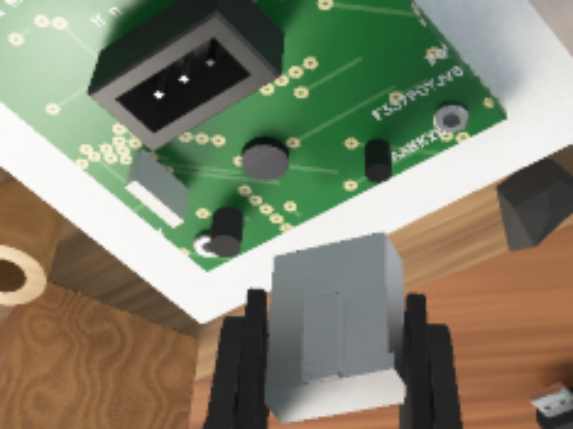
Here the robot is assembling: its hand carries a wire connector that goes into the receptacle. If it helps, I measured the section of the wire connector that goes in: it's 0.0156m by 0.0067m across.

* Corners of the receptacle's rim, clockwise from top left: [114, 99], [213, 36], [252, 74], [153, 133]
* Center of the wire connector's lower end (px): [337, 256]
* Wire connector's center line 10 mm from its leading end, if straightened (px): [338, 320]
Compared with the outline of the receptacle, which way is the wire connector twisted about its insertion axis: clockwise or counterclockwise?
It's twisted clockwise.
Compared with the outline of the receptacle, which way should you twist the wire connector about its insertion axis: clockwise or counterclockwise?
Twist it counterclockwise.
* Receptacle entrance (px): [182, 87]
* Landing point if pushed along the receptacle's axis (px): [337, 241]
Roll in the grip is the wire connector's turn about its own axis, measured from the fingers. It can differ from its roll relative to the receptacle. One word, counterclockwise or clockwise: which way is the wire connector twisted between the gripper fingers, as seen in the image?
counterclockwise
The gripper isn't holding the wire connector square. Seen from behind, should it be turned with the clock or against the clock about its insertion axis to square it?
It should be turned with the clock.
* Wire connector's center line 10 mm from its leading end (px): [336, 324]
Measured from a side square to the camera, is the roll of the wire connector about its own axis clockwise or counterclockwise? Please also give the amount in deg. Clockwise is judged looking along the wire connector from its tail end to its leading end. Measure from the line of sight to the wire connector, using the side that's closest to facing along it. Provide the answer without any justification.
Counterclockwise, 23°
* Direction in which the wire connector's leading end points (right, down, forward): [0.05, -0.62, 0.79]
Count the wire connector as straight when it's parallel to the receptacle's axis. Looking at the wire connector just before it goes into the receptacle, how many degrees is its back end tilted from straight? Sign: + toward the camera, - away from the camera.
-4°
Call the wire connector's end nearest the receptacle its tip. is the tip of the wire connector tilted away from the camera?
no
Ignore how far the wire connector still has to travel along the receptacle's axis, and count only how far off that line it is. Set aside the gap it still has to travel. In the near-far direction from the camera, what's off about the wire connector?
It's too far from the camera.
